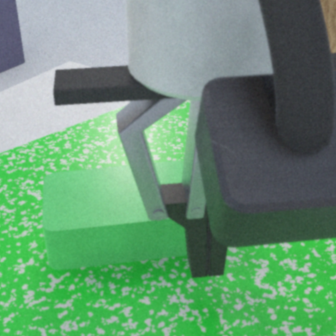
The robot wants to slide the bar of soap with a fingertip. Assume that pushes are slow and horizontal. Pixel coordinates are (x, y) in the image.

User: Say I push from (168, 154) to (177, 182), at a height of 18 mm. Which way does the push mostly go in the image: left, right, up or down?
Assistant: down

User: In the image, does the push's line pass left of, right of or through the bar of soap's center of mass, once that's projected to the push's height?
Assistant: Right of it

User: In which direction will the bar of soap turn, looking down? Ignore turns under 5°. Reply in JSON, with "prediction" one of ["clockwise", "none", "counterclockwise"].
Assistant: {"prediction": "clockwise"}
